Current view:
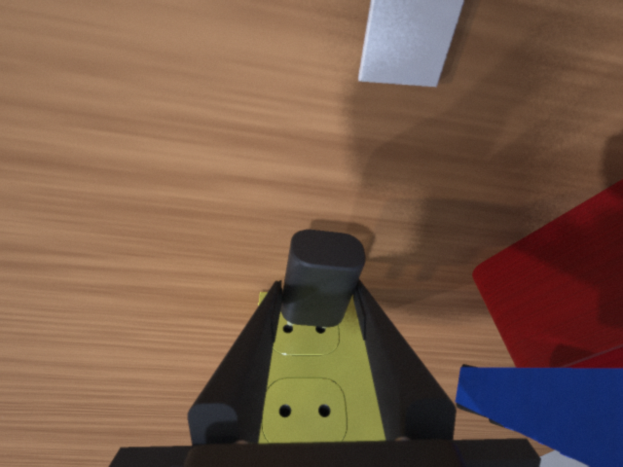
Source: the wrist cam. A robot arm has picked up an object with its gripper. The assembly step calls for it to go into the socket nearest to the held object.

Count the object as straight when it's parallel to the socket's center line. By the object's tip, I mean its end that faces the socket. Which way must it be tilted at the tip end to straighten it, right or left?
right

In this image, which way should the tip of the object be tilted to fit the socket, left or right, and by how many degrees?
Right, 6.2 degrees

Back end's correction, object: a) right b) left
b

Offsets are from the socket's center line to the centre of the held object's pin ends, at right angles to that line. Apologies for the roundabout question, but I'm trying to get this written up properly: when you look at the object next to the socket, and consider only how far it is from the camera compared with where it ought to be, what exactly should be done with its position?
Move it farther from the camera

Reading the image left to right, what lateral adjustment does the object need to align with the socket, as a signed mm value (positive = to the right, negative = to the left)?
-1.8 mm

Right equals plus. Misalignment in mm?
1.8 mm
